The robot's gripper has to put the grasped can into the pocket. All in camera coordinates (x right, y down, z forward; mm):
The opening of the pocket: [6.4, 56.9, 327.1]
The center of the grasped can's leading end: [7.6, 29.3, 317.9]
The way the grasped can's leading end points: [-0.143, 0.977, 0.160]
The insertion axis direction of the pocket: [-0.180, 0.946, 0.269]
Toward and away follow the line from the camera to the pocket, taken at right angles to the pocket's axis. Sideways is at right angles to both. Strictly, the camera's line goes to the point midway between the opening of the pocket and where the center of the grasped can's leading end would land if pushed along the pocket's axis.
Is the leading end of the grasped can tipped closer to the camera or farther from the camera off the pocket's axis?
closer

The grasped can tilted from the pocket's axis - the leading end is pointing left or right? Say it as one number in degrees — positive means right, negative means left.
3

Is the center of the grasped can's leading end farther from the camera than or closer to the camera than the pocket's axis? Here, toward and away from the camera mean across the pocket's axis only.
closer

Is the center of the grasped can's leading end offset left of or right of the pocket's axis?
left
